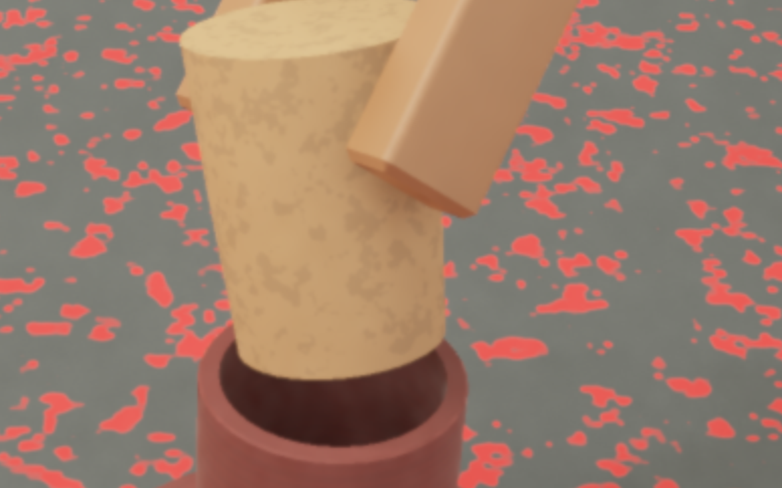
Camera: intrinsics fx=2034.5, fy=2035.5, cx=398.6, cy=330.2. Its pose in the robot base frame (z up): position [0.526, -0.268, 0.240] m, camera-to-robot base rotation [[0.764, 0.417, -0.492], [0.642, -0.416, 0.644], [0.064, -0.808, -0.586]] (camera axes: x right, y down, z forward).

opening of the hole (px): (333, 374)
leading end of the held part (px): (342, 337)
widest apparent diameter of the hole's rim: 229 px
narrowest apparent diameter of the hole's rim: 138 px
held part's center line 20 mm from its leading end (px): (326, 201)
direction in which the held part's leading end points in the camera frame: [0.09, 0.93, 0.37]
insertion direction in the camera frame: [-0.06, 0.81, 0.59]
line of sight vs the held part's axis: 68 degrees
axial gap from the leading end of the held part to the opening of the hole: 6.4 mm
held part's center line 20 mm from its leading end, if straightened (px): (349, 216)
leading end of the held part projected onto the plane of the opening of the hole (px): (339, 373)
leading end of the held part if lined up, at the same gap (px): (335, 338)
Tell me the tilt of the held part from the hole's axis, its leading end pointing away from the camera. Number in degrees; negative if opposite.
-14
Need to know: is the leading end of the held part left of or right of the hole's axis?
right
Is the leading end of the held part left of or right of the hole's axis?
right
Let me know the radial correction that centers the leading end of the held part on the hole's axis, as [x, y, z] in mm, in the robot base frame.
[-0.4, -0.8, 0.0]
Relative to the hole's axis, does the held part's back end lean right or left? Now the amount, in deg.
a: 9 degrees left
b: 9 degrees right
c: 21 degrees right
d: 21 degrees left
a
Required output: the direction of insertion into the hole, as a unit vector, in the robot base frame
[0.00, 0.00, -1.00]
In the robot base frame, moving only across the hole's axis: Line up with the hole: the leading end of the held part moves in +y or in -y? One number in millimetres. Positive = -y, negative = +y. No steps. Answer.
0.8
